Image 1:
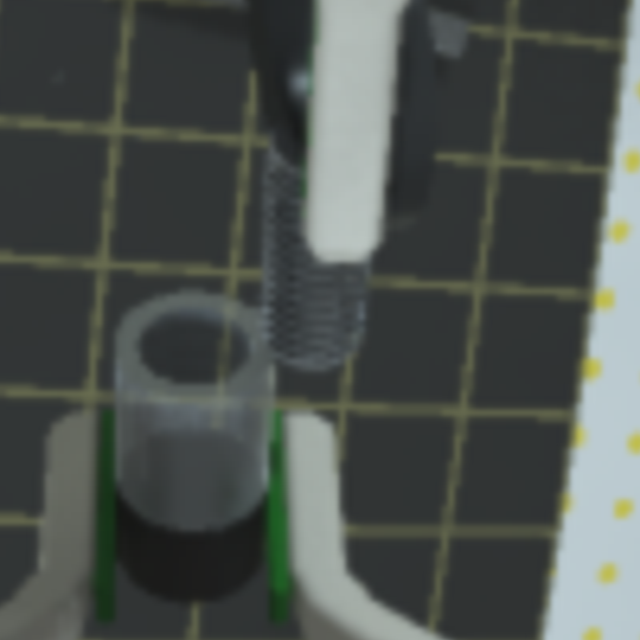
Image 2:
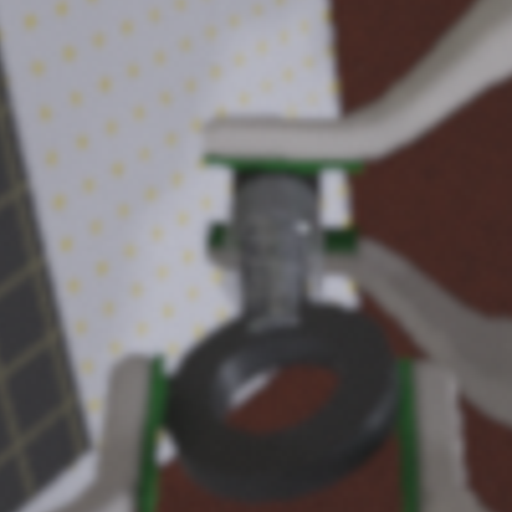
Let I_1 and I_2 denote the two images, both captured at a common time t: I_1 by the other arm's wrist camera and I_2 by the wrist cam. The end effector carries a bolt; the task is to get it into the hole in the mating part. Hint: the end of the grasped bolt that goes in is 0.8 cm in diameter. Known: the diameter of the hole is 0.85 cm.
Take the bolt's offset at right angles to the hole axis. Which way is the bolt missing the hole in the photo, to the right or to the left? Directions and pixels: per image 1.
It's missing it to the right.
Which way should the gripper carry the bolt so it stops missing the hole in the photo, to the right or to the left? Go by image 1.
It should carry it to the left.
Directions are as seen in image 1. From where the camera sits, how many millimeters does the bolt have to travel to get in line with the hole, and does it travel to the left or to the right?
8.6 mm, to the left
